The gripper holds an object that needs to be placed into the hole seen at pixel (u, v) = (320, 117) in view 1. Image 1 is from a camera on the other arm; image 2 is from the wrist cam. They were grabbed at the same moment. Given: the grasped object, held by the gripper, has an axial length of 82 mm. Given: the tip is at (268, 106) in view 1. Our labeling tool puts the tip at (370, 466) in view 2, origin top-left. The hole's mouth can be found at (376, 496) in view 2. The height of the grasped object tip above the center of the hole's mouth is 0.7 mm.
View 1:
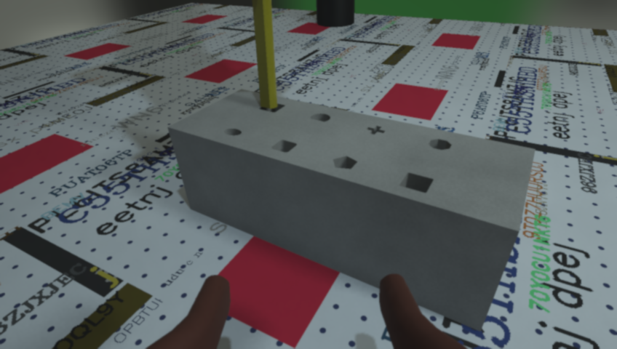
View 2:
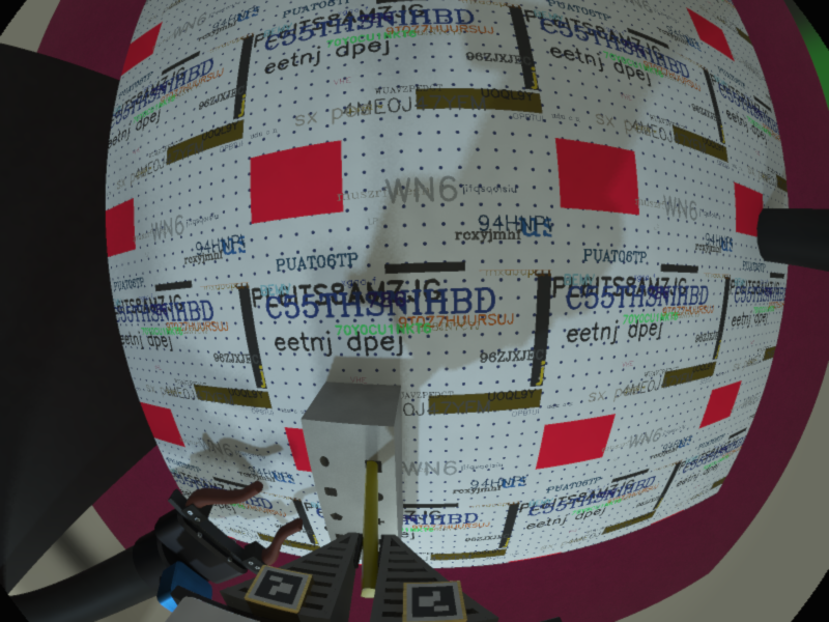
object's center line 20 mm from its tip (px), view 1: (265, 63)
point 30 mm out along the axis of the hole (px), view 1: (318, 49)
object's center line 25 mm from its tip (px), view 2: (369, 495)
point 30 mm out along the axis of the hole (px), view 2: (368, 534)
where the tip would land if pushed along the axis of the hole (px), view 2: (370, 465)
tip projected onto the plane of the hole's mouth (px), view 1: (269, 107)

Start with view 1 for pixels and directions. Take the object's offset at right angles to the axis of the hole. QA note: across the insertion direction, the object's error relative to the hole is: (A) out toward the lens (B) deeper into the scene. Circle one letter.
B

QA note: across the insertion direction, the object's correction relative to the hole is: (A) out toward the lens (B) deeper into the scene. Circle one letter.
A

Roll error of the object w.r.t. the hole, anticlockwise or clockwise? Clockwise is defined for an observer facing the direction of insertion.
clockwise

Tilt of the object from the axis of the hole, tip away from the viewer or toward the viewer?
toward

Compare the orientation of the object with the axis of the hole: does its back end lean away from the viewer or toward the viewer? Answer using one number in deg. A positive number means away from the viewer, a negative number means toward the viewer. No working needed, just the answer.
9

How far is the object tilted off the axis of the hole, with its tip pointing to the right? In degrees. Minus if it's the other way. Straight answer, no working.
-1

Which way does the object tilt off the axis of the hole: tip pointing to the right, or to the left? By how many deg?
left, 1 deg

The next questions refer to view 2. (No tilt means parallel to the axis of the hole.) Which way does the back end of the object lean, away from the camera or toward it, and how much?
Toward the camera, 6 degrees.

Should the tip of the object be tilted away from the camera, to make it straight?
No

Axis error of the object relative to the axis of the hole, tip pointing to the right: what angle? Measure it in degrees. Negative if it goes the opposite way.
-7

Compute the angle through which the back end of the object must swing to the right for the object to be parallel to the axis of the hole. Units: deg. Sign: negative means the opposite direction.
-7
